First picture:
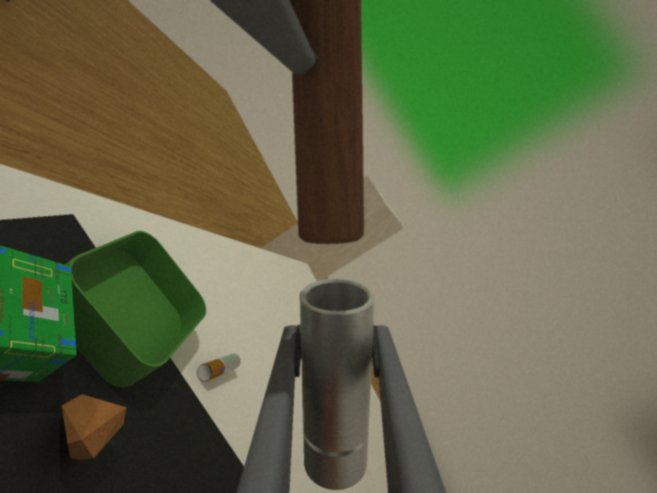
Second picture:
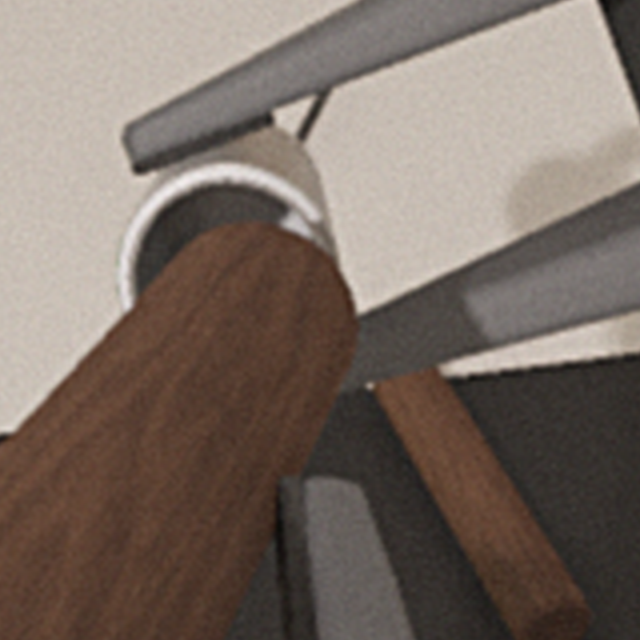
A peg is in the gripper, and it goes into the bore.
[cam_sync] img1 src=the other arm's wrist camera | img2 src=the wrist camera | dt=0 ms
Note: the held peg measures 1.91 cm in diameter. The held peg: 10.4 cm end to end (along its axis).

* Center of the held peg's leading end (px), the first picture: (331, 239)
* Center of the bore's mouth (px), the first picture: (336, 294)
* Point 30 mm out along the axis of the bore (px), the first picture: (337, 200)
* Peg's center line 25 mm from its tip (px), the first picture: (329, 151)
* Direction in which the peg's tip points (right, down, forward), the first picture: [0.03, 0.99, 0.16]
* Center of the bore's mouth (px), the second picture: (227, 277)
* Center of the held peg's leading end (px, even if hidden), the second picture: (259, 317)
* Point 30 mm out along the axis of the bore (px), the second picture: (220, 330)
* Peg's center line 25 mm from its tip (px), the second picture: (205, 397)
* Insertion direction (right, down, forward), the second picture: [0.11, -0.06, 0.99]
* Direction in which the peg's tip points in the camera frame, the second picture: [0.27, -0.15, 0.95]
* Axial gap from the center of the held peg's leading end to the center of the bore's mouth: 19.3 mm
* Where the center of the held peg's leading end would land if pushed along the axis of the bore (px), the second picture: (260, 284)
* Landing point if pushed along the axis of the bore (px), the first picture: (331, 298)
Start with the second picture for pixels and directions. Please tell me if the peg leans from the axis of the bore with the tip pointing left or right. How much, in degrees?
Right, 10°
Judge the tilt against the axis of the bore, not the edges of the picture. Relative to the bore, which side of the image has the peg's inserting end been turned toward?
Right
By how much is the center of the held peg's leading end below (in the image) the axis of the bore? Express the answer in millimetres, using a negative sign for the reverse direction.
0.7
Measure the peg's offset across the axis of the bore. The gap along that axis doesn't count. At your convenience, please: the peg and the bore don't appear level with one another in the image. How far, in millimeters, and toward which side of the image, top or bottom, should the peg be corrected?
Toward the top, 0.7 mm
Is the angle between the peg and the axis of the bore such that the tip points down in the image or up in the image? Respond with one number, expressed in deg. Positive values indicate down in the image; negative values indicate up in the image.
-5
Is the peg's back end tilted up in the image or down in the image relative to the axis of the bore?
Down
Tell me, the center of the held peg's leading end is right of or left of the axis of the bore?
Right
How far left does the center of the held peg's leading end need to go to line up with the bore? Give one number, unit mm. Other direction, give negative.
3.4
